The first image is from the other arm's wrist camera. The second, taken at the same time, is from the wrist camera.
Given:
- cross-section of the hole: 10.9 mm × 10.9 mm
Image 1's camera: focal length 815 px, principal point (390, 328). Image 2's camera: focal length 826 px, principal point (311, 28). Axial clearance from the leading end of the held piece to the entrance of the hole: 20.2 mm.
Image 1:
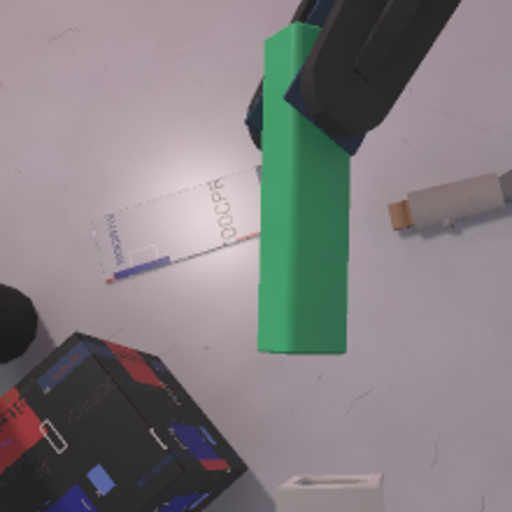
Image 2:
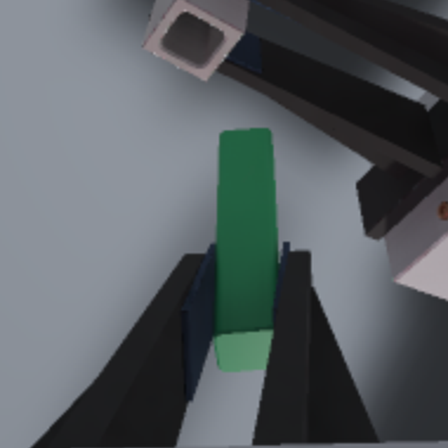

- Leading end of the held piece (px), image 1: (301, 353)
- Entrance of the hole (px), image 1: (333, 479)
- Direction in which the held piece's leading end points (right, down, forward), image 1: [-0.02, 1.00, 0.00]
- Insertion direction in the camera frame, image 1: [0.03, 1.00, -0.07]
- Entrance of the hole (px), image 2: (192, 40)
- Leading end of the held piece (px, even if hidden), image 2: (246, 147)
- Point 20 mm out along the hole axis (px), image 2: (178, 101)
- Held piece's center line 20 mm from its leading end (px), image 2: (247, 223)
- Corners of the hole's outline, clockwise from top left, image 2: (182, 10), (227, 35), (201, 69), (157, 45)
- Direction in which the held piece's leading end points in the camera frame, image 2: [-0.07, -0.56, 0.83]
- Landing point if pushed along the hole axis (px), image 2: (254, 84)
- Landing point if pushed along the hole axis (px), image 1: (304, 493)
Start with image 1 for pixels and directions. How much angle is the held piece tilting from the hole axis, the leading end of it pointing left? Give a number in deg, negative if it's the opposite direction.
3
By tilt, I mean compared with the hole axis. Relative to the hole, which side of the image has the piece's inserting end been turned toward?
Left
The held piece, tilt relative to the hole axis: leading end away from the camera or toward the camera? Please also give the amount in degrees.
4° away
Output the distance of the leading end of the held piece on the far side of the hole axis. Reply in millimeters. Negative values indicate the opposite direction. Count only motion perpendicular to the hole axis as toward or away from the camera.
-16.5
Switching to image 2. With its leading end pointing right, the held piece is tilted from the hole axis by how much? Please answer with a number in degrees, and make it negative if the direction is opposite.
-5
